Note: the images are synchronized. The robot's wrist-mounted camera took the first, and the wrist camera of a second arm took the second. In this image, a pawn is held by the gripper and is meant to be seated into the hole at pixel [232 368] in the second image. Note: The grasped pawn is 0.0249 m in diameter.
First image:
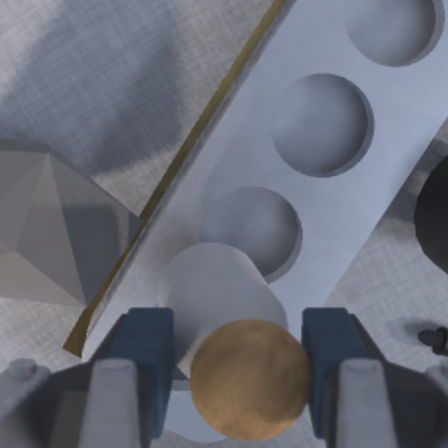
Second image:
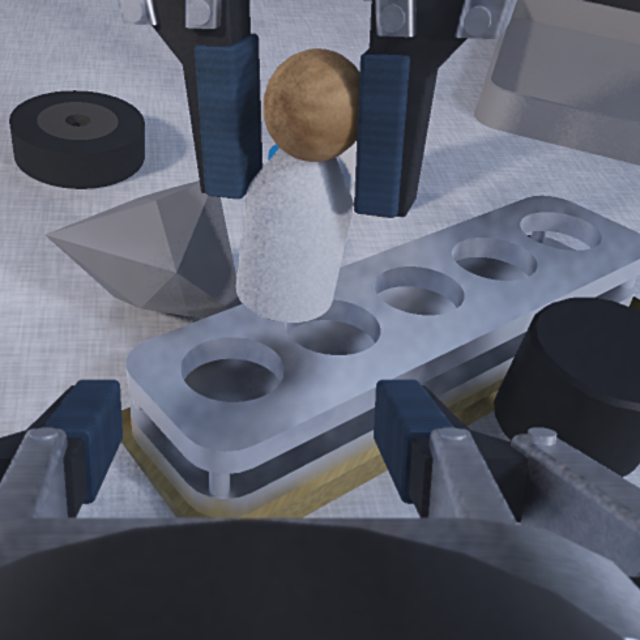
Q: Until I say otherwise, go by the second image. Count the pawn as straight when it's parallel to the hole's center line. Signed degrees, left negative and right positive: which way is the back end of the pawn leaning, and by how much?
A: +4°

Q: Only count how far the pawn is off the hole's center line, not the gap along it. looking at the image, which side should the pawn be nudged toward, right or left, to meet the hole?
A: left

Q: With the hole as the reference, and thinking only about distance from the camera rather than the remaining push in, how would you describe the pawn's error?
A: Further from the camera than the target

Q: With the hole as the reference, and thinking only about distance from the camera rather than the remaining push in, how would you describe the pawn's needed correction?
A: Closer to the camera

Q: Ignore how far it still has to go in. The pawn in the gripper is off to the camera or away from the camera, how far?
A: Away from the camera, 15 mm.

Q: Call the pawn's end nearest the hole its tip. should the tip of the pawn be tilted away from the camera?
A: no

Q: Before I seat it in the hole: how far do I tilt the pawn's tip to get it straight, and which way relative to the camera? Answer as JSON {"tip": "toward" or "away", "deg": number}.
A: {"tip": "toward", "deg": 4}

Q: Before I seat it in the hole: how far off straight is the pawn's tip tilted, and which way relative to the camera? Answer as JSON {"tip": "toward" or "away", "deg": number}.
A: {"tip": "away", "deg": 4}
